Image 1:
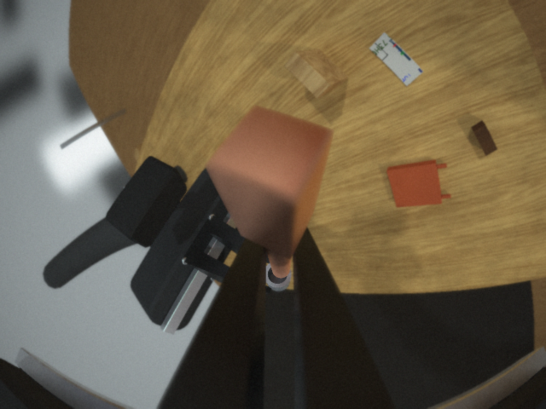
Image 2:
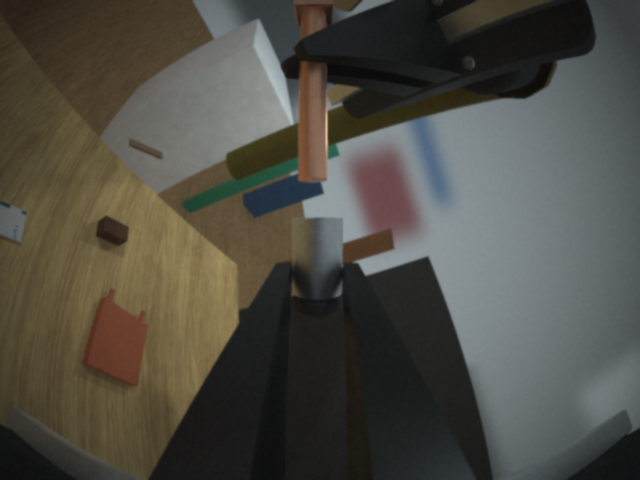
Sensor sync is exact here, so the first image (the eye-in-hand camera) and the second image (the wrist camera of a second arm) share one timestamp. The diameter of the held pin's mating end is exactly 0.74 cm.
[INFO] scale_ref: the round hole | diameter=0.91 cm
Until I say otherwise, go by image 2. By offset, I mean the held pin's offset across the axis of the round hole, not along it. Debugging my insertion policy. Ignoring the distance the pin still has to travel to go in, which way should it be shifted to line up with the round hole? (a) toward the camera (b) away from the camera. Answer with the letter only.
a

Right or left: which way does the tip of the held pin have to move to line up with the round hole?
Right

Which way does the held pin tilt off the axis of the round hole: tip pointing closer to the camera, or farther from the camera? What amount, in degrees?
Farther, 0.2°

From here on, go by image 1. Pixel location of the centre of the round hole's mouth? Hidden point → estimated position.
(277, 274)

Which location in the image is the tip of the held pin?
(281, 269)

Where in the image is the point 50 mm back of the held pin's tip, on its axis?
(278, 229)

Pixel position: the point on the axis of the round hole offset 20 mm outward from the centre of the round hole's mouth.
(276, 266)

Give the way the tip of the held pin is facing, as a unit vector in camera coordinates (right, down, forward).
[0.05, 0.44, 0.90]

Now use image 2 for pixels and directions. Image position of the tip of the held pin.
(312, 181)

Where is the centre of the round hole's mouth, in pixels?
(317, 218)

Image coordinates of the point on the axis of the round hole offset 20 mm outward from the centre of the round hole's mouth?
(317, 139)

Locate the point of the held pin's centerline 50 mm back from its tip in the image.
(313, 22)

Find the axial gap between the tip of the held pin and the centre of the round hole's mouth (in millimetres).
9 mm

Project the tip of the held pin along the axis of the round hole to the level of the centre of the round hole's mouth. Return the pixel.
(312, 218)

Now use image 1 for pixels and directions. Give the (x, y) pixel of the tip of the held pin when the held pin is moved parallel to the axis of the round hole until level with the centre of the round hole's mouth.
(281, 273)

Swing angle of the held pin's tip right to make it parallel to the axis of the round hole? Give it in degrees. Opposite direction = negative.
-0.1

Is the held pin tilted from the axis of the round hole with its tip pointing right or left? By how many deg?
Right, 0.1°
